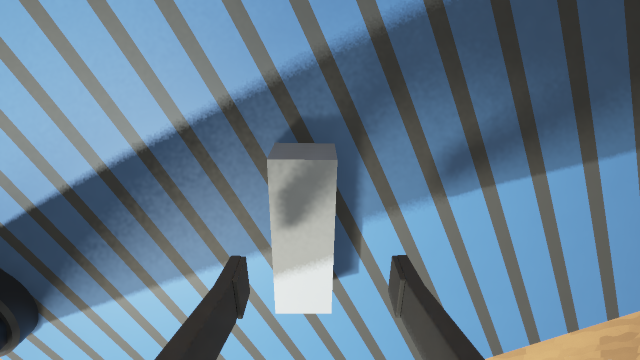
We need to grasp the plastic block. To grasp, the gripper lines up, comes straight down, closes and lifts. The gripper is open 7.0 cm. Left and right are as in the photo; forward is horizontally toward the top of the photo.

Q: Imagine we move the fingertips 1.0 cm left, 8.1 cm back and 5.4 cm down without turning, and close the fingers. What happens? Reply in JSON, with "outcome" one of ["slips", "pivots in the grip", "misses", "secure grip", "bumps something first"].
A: {"outcome": "misses"}
